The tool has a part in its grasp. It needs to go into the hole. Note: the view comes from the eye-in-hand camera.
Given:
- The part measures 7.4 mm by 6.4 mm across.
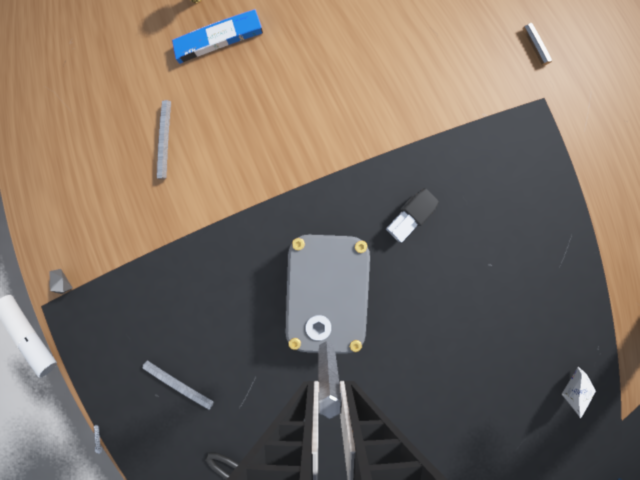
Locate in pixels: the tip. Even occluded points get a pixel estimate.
x=326, y=348

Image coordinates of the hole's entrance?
x=318, y=328

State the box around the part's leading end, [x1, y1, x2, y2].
[319, 342, 333, 355]

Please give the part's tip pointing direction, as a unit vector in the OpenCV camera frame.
[0.00, 0.00, 1.00]

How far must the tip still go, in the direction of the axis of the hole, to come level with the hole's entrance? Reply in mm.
Can't tell exactly when looking along the axis: roughly 39 to 60 mm. A side view would help.

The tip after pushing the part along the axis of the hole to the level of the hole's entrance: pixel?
x=324, y=323

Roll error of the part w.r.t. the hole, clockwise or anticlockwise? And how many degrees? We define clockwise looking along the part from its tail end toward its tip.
anticlockwise, 2°

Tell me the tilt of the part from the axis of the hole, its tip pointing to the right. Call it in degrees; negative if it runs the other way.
0

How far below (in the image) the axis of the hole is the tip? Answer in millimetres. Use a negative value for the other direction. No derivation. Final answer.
-3.0

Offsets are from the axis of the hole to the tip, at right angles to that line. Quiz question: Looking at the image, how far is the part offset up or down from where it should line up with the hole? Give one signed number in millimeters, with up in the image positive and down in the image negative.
+3.0 mm
